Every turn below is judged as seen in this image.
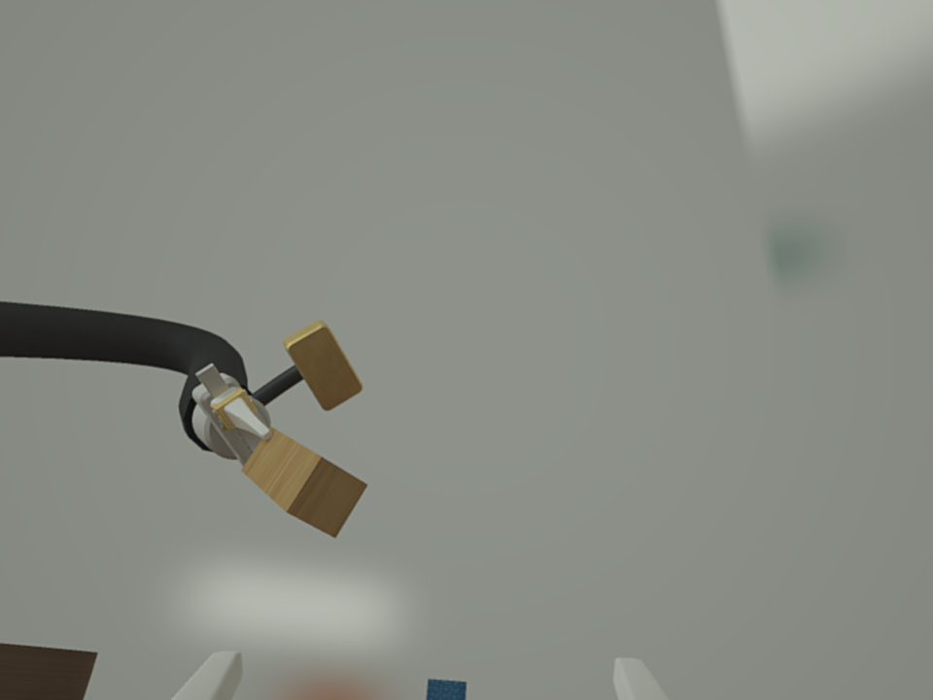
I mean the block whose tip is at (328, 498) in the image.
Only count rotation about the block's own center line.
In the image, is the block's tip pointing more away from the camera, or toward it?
Toward

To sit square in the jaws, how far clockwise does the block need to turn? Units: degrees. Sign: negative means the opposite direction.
22
